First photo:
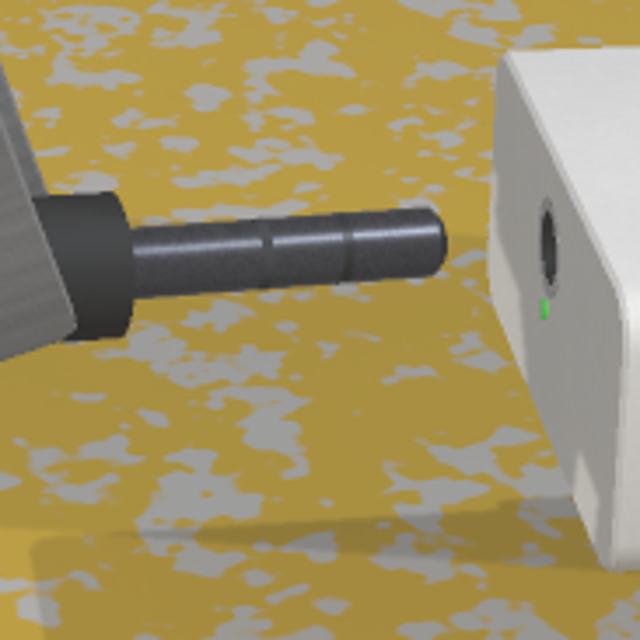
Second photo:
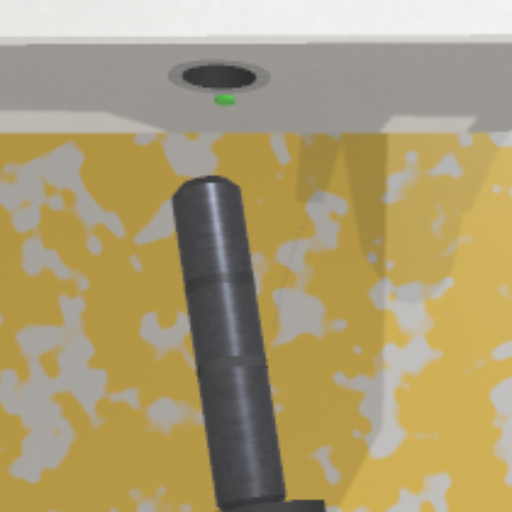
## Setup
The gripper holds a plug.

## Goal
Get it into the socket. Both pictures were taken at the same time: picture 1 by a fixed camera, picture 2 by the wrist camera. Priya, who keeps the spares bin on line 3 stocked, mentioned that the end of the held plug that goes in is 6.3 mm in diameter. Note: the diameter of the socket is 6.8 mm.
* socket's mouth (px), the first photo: [549, 247]
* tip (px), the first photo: [439, 241]
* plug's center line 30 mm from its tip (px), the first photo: [114, 264]
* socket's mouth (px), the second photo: [219, 76]
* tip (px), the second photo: [204, 184]
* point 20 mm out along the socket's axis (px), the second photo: [215, 297]
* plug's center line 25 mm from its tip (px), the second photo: [245, 456]
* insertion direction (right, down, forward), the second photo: [0.02, -1.00, 0.00]
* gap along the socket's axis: 9.9 mm
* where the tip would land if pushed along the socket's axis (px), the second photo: [206, 74]
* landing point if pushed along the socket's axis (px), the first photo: [547, 236]
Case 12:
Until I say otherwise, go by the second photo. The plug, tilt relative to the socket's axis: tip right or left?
left
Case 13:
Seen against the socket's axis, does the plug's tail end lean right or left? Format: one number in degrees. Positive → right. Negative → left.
9.2
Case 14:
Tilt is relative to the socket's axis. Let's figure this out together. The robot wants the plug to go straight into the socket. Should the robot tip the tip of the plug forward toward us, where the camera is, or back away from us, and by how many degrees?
Forward toward us, 4.0 degrees.
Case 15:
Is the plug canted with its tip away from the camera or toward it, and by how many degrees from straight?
Tip away from the camera, 4.0°
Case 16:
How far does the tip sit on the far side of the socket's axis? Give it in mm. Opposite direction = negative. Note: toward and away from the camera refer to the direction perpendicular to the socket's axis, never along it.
-0.5
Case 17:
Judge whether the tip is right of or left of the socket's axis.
left
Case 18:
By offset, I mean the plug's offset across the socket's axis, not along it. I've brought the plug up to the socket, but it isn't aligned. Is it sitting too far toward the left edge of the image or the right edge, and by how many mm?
The left edge, 1.2 mm
